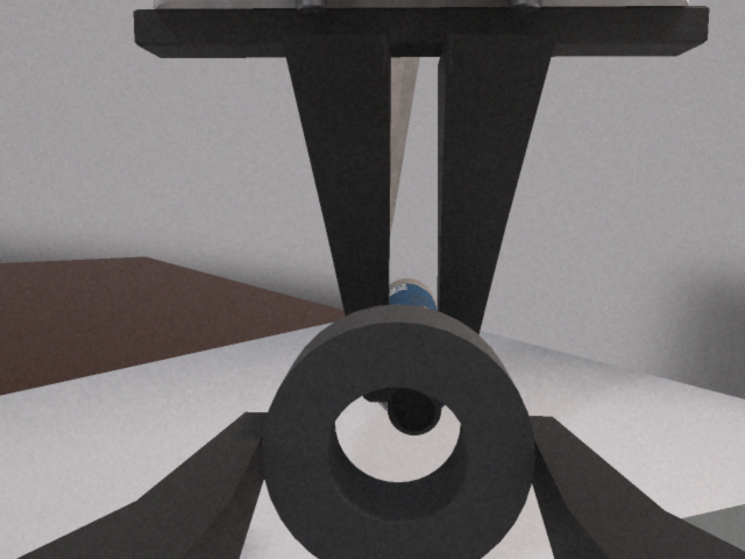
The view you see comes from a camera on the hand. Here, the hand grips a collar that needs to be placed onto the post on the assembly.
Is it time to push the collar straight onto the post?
Yes. It's lined up and straight, so push it straight on.
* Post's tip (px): (414, 411)
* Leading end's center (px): (397, 422)
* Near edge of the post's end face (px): (414, 391)
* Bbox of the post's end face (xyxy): [394, 391, 435, 431]
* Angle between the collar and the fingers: 6.0 deg
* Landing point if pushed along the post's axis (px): (397, 421)
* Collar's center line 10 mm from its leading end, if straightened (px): (397, 444)
